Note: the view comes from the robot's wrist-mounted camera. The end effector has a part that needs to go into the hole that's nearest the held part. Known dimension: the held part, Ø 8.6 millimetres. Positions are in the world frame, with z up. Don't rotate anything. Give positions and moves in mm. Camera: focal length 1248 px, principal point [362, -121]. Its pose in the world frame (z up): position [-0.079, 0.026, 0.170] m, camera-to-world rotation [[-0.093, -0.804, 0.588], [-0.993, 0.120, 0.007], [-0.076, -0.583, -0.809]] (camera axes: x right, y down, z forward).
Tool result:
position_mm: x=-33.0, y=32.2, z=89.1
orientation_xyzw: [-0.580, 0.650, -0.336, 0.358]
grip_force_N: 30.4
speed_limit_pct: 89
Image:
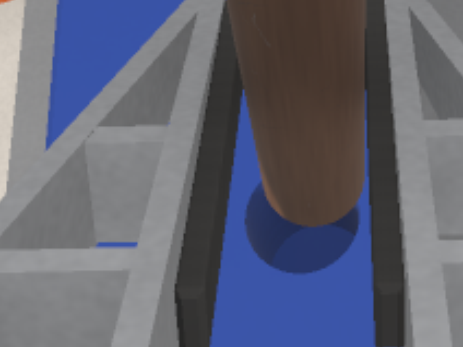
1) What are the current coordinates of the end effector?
x=-33.0, y=32.2, z=89.1
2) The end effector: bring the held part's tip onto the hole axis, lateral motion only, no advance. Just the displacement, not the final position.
x=1.9, y=2.3, z=0.0
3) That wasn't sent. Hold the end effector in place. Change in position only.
x=0.0, y=0.0, z=0.0
